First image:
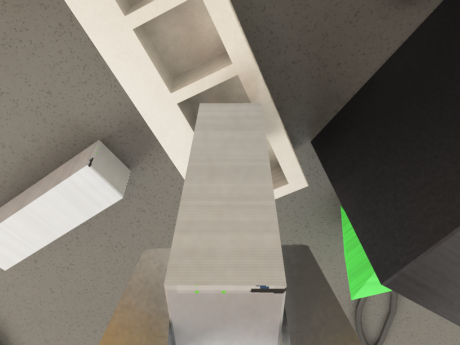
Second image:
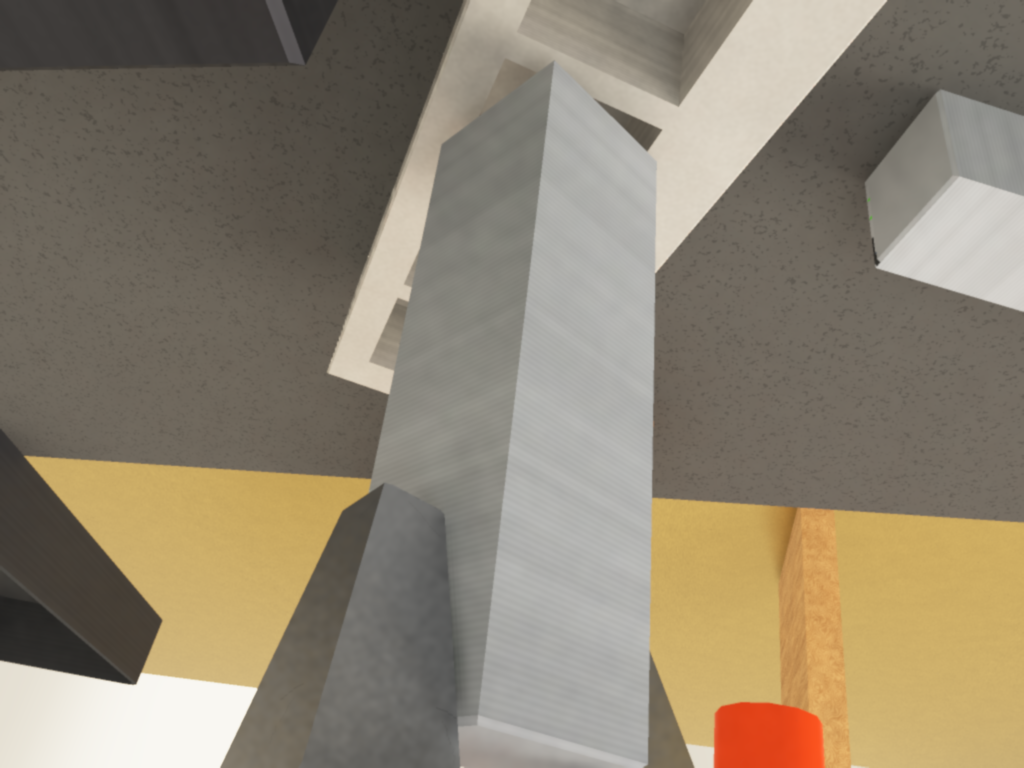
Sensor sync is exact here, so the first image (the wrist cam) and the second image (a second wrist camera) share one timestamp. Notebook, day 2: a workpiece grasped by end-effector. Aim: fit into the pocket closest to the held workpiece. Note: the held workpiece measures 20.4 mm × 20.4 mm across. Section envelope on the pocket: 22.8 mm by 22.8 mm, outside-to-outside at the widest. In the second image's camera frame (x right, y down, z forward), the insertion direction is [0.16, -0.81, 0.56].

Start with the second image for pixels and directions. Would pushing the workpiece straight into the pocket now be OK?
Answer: Not yet. Swing the workpiece's rear end 4° left and 3° toward the camera, pivoting on its tip. Roll it 24° counterclockwise, as seen from its rear end. Move the workpiece 4.3 mm away from the camera. Then guide it straight in.
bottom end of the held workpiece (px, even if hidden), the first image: [230, 130]
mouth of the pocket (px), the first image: [221, 117]
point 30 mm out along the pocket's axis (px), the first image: [226, 163]
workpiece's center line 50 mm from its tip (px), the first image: [228, 229]
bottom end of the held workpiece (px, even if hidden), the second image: [548, 149]
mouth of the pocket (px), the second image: [550, 156]
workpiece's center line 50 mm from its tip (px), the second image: [510, 490]
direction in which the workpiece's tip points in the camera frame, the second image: [0.10, -0.85, 0.52]
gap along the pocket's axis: 3.9 mm
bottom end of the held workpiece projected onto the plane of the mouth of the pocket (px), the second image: [552, 131]
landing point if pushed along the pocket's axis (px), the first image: [230, 124]
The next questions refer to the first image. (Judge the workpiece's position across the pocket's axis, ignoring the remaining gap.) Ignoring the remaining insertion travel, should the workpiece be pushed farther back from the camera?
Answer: No.
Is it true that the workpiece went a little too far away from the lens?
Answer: Yes
